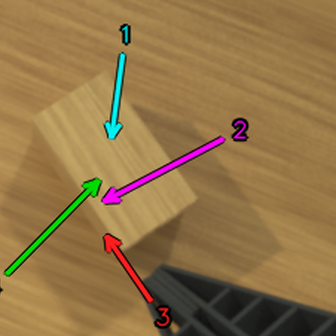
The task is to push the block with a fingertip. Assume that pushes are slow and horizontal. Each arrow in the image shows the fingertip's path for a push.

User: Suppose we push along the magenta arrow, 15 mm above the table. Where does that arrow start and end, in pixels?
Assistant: From (221, 139) to (105, 200)

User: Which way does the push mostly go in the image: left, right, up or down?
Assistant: left

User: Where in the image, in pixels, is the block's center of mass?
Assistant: (110, 166)

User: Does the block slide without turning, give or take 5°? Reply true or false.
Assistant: false
